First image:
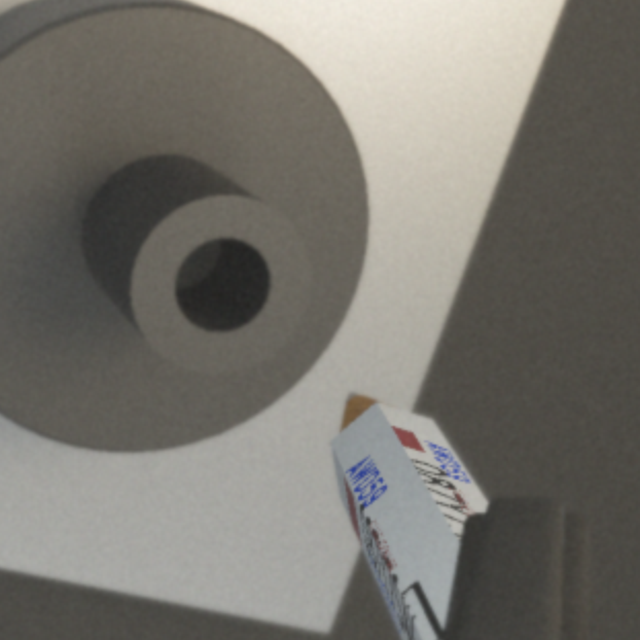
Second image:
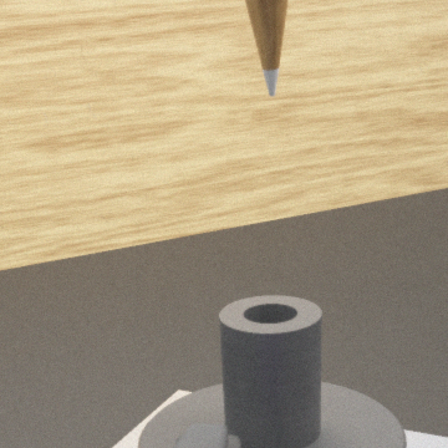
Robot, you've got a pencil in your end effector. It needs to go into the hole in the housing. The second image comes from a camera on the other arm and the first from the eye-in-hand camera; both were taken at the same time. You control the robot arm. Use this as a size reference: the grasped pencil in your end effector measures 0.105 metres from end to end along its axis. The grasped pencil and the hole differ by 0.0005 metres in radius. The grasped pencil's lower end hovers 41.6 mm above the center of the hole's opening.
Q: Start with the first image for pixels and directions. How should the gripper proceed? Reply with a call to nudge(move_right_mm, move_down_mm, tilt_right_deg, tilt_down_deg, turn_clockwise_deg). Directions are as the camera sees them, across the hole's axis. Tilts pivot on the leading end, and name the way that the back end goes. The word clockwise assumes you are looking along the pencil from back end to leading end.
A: nudge(-1.1, -1.2, 11, 2, 0)
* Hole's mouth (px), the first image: (223, 285)
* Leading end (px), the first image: (352, 396)
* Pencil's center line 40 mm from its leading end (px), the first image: (431, 540)
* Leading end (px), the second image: (272, 95)
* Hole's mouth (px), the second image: (270, 313)
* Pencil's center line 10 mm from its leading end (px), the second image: (268, 37)
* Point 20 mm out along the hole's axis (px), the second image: (268, 216)
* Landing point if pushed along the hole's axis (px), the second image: (276, 311)
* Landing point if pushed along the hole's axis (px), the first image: (233, 293)
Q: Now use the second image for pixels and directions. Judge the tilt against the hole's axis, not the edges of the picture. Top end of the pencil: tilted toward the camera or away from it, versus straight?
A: Toward
